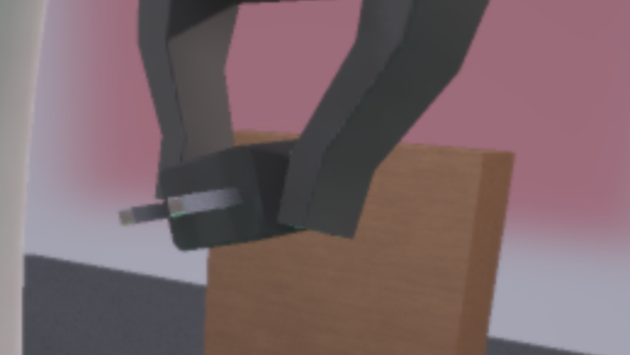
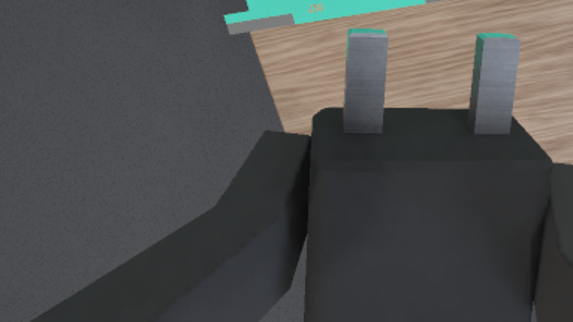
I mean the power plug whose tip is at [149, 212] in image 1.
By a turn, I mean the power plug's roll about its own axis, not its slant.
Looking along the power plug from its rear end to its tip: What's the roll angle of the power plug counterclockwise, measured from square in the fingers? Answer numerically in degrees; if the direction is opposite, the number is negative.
-14

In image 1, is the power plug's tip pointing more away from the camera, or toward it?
Toward
